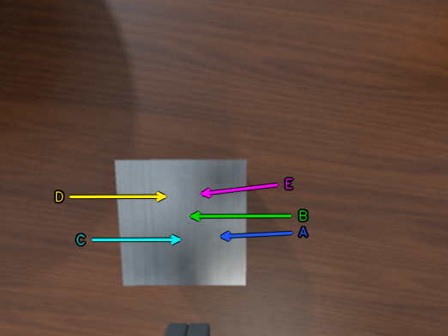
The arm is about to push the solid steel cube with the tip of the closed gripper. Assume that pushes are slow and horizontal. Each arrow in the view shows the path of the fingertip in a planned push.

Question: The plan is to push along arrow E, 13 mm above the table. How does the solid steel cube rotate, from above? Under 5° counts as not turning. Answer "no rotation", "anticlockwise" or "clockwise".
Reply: anticlockwise
